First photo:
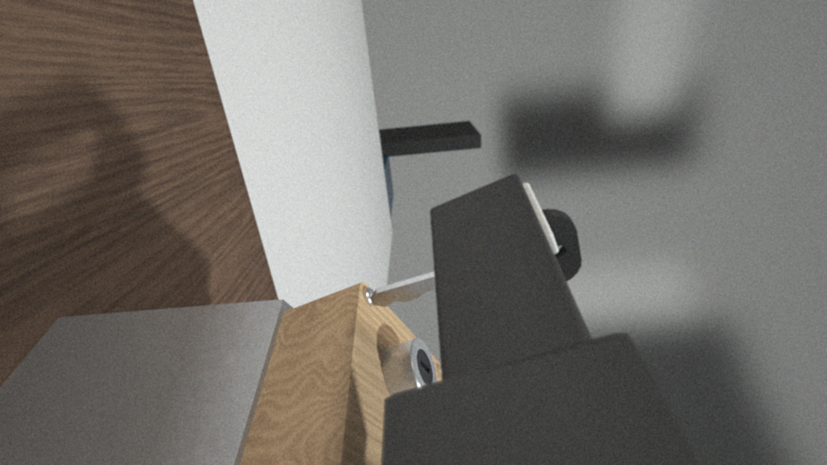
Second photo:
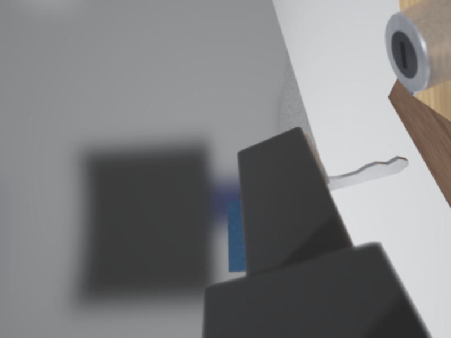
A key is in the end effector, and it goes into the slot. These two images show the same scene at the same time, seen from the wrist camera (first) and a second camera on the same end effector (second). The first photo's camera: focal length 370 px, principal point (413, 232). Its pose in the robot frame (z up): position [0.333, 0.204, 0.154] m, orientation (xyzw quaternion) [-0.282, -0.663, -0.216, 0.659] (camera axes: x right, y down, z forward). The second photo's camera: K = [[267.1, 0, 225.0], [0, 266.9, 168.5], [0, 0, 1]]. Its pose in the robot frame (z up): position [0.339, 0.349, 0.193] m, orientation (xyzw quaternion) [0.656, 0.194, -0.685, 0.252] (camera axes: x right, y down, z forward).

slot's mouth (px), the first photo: (425, 367)
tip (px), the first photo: (372, 300)
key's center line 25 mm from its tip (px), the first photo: (451, 278)
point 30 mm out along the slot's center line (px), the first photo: (505, 343)
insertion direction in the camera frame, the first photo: [-0.89, 0.36, 0.28]
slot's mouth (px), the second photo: (403, 55)
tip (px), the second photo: (407, 161)
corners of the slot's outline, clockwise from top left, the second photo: (399, 40), (404, 42), (407, 69), (402, 67)
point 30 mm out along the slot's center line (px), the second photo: (293, 104)
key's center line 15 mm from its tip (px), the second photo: (361, 174)
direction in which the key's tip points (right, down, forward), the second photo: [0.93, -0.29, -0.23]
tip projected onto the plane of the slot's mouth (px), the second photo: (412, 159)
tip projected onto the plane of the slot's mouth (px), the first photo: (367, 302)

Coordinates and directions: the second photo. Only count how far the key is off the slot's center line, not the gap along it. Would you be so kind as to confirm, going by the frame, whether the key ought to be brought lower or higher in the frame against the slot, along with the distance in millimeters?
Higher, 29.9 mm

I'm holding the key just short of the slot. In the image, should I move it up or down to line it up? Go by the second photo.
up

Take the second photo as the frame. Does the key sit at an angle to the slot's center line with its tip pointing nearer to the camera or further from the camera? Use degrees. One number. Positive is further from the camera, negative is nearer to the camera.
+3.2

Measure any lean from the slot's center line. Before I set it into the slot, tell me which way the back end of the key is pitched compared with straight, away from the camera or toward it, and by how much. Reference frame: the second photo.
Toward the camera by 3.2°

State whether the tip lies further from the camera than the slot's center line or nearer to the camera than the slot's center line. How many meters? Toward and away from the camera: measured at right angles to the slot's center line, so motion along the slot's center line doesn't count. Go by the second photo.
0.0251 m further

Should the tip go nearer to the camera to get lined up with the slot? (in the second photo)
yes

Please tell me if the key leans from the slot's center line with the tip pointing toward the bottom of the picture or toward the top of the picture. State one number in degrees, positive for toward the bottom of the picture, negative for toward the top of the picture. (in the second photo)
+4.4
